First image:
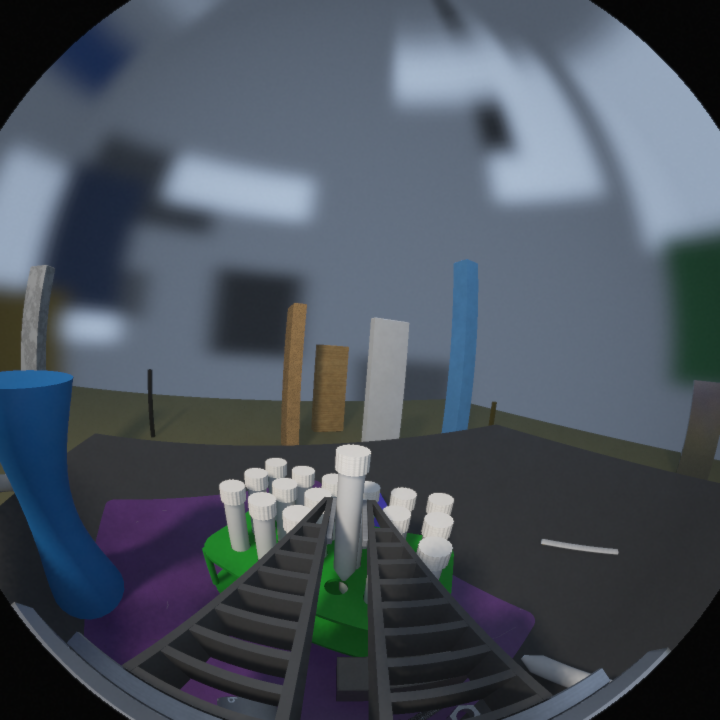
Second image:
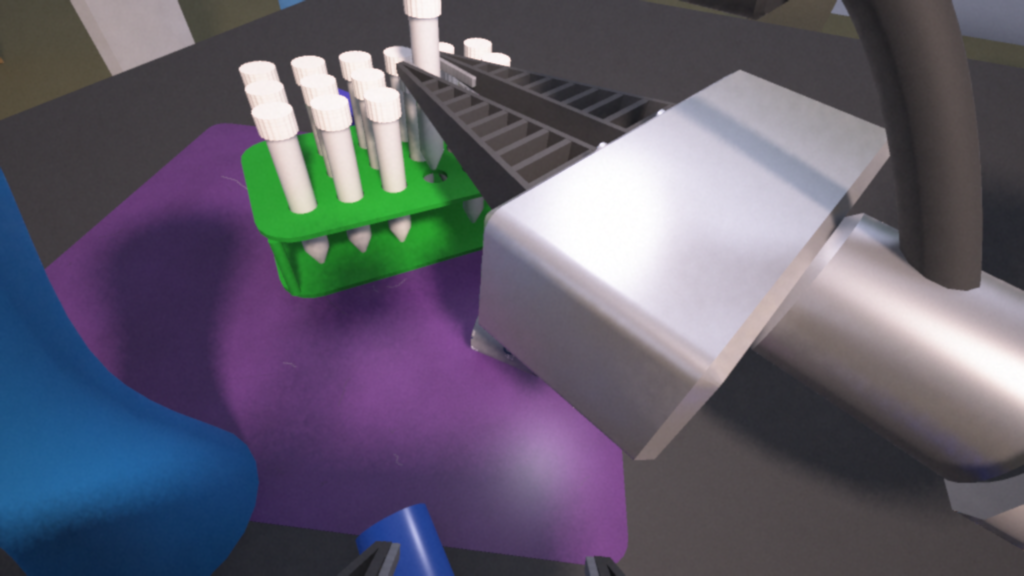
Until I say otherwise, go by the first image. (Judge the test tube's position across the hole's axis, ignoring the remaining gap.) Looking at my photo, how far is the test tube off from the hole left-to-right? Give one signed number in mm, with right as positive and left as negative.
+4 mm
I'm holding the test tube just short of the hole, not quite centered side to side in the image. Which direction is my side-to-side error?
Rightward.
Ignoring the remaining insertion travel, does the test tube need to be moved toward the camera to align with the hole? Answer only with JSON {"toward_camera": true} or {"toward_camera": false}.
{"toward_camera": true}
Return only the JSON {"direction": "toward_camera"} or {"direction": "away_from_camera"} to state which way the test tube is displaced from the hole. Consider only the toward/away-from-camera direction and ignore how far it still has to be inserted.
{"direction": "away_from_camera"}
